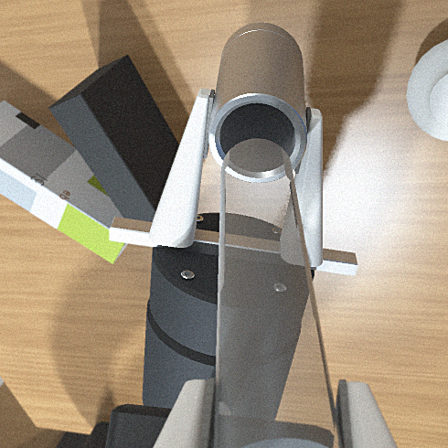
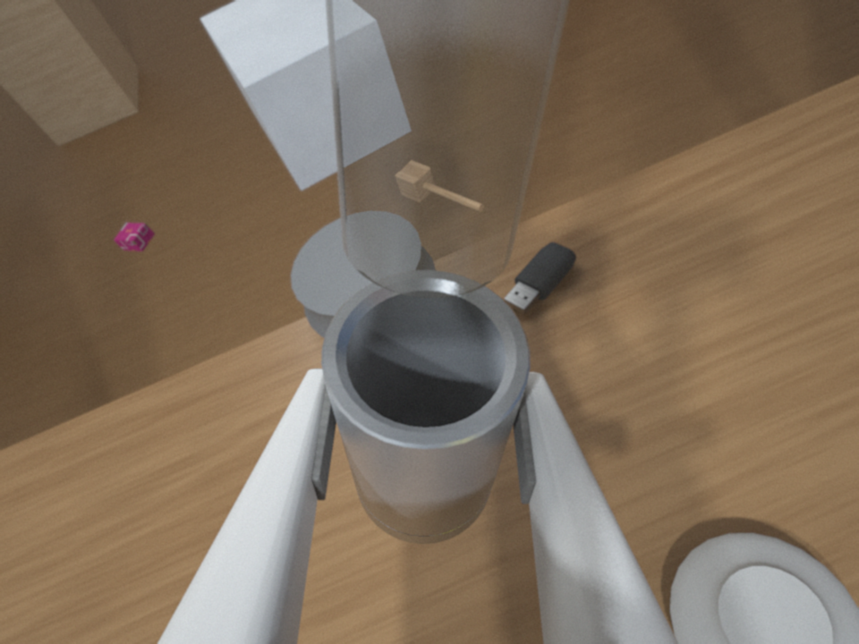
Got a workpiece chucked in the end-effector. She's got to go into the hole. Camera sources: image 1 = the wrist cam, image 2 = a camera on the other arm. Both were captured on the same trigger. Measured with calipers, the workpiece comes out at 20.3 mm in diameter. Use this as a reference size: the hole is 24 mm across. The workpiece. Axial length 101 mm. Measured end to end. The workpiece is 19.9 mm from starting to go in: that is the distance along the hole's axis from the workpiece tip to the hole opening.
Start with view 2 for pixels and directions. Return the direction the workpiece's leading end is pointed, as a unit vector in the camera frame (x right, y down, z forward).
[-0.06, 0.67, 0.74]
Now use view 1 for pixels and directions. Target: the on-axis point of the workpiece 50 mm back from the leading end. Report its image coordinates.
(264, 276)
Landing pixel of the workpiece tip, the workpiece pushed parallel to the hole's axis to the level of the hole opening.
(258, 134)
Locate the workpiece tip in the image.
(256, 171)
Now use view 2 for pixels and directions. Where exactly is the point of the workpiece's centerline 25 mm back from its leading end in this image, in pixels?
(444, 24)
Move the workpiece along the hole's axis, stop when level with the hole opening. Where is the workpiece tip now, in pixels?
(425, 334)
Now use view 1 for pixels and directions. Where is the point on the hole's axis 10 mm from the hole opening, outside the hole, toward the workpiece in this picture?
(256, 159)
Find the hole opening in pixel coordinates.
(257, 141)
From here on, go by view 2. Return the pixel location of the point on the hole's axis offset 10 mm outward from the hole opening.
(426, 308)
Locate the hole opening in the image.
(426, 348)
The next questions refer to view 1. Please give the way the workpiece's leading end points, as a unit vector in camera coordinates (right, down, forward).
[-0.06, -0.66, 0.75]
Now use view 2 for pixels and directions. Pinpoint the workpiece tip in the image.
(427, 243)
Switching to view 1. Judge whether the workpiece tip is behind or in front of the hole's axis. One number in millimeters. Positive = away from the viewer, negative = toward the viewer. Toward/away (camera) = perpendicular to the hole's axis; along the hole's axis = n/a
-2.5
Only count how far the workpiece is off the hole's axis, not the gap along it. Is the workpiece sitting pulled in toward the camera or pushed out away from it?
Pulled in toward the camera, 2.5 mm.
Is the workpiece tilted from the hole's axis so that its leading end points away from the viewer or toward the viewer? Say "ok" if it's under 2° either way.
away
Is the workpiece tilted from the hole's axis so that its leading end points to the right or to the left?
left
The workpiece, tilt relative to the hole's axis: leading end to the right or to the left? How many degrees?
left, 3.5°
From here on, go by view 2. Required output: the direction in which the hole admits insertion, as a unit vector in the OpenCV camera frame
[-0.01, 0.57, 0.82]
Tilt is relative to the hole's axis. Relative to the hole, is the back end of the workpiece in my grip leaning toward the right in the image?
Yes
